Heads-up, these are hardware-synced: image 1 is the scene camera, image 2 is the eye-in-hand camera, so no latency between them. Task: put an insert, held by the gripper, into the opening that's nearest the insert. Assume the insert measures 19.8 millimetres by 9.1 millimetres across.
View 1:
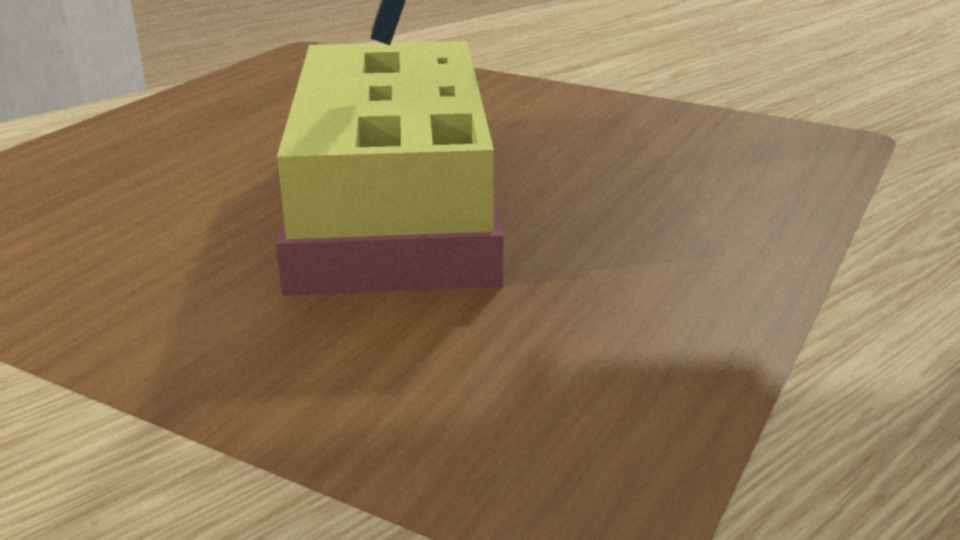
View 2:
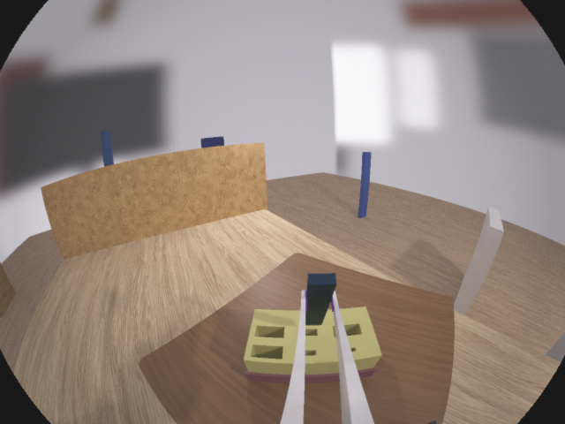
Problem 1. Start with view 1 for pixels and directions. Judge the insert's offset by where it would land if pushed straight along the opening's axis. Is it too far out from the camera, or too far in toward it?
Too far out from the camera, 3.2 mm.
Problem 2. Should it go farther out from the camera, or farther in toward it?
Farther in toward the camera, 3.2 mm.
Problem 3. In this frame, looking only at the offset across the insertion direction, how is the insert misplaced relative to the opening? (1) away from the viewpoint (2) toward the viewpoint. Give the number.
1
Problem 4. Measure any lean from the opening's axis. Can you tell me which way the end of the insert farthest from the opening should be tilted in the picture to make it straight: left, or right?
Left
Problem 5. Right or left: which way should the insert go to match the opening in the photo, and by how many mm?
Left, 1.7 mm
